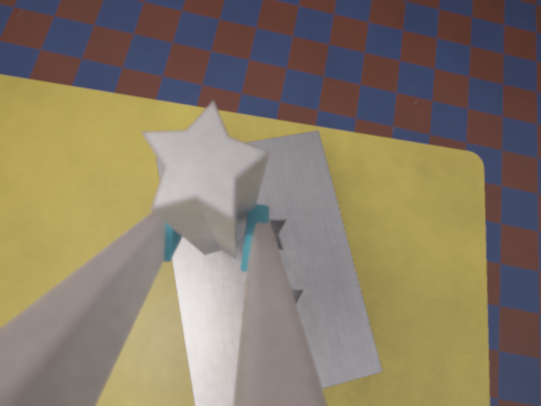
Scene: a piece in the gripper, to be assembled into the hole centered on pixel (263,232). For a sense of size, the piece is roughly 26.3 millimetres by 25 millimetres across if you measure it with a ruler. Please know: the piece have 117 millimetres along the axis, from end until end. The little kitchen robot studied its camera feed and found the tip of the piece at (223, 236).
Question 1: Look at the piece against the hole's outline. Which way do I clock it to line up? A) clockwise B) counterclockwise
B
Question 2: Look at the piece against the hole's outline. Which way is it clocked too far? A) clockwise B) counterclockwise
A
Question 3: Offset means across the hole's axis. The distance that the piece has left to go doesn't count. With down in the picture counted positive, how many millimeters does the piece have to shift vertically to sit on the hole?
-6.4 mm
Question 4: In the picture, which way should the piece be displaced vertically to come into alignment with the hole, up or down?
Up
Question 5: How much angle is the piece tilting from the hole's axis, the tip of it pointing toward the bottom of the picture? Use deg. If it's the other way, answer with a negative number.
0
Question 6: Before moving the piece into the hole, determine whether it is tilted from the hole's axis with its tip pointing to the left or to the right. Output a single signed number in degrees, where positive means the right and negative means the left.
0
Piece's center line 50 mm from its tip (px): (218, 219)
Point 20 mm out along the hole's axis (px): (266, 227)
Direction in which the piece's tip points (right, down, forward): [-0.10, 0.23, 0.97]
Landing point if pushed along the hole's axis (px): (225, 242)
